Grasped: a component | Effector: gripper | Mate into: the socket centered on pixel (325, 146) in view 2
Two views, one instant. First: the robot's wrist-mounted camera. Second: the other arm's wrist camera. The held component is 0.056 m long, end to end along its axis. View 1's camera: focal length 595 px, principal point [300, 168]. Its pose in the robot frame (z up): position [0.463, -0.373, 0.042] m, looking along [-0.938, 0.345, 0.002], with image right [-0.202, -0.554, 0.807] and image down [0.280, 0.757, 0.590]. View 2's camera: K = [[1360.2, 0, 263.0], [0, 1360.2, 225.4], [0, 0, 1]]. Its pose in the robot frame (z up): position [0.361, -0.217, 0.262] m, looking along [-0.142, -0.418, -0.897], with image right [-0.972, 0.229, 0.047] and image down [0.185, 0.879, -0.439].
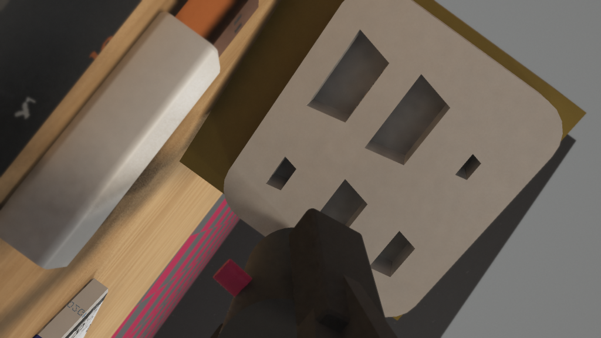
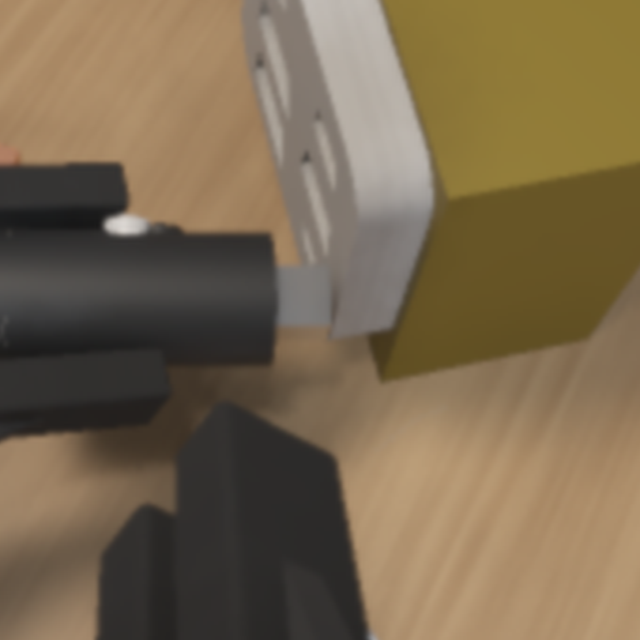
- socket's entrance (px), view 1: [393, 256]
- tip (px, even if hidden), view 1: [288, 255]
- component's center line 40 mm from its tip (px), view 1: [277, 317]
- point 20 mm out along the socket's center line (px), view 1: [388, 292]
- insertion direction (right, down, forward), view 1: [0.20, -0.28, 0.94]
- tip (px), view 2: [328, 299]
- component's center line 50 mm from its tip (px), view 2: [25, 297]
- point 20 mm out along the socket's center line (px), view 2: [201, 169]
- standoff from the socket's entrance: 1.8 mm
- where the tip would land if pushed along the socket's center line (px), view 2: [338, 297]
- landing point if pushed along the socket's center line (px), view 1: [290, 252]
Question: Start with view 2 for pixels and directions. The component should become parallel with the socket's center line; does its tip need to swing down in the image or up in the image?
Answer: up
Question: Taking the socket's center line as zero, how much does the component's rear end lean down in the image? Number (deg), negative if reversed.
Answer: -12
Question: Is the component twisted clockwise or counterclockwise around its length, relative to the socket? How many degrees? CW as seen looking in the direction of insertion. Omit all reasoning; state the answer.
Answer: clockwise, 8°
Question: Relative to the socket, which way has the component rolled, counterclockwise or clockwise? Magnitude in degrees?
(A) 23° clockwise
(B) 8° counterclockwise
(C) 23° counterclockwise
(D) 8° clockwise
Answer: D
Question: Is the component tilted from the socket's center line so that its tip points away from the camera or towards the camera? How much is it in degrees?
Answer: towards, 1°
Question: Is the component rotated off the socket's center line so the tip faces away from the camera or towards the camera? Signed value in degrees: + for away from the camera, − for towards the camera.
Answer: -1
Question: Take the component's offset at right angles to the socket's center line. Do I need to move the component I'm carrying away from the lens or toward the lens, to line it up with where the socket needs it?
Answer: I need to move it toward the lens.
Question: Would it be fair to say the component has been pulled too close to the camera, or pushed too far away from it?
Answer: pushed
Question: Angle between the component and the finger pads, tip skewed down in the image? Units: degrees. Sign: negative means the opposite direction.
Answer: 11
